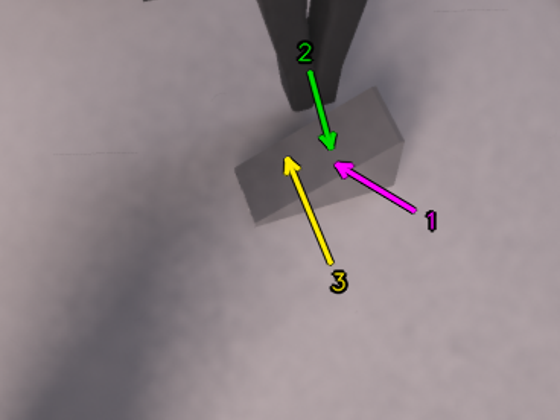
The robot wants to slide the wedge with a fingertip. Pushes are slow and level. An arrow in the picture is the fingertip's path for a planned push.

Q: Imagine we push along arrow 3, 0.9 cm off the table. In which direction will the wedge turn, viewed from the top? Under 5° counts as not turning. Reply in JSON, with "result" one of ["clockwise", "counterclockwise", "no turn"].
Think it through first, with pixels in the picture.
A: The push goes from (330, 262) to (287, 159).
In the picture, it goes mostly up.
The center of mass is at (333, 158).
The push's line passes left of the center of mass.
Pushing up, left of the center of mass, turns it clockwise.
Answer: {"result": "clockwise"}
